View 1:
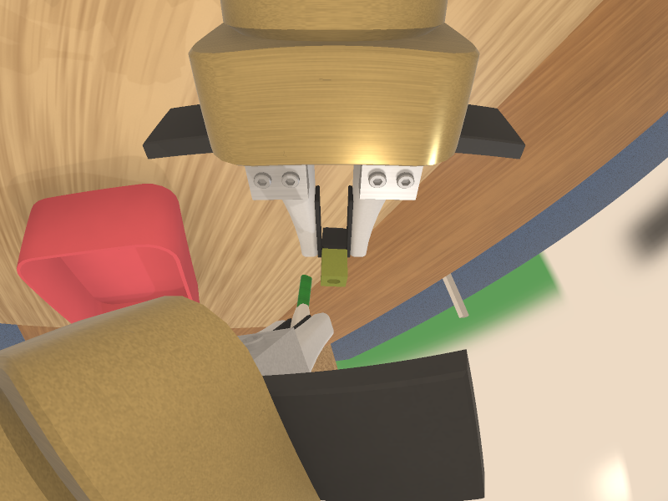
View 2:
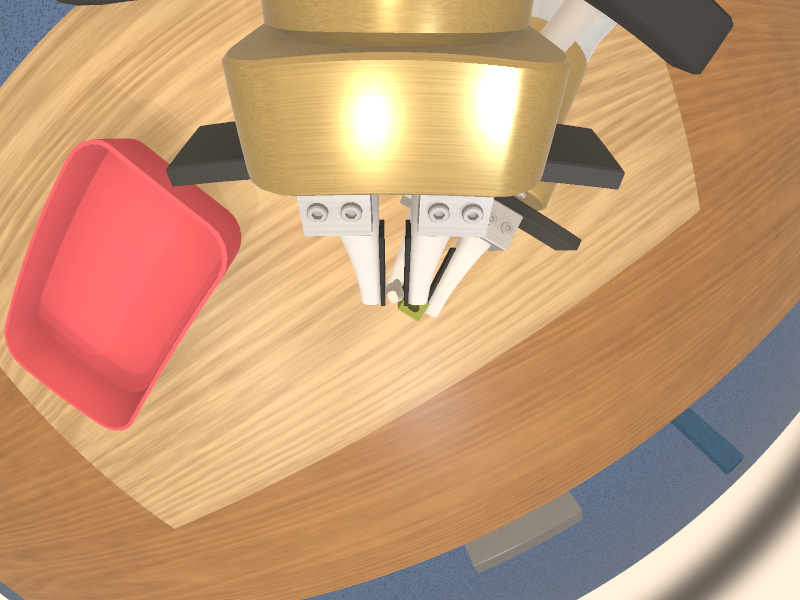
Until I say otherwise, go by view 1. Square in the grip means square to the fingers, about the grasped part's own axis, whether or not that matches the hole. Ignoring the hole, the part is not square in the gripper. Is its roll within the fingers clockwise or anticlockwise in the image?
Anticlockwise
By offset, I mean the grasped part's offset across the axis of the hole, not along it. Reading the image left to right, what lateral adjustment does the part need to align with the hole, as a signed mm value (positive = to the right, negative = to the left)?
+10.2 mm
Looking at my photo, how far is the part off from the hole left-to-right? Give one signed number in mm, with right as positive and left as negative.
-10.2 mm
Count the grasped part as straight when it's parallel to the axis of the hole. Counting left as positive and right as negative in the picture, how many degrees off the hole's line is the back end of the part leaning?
3°
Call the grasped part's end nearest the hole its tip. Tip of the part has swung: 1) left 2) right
2
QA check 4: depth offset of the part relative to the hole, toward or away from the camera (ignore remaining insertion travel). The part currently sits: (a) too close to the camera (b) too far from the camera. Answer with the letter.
a
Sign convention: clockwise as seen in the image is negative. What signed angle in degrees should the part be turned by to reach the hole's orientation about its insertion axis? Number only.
33
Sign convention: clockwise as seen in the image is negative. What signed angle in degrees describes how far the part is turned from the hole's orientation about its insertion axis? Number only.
-33
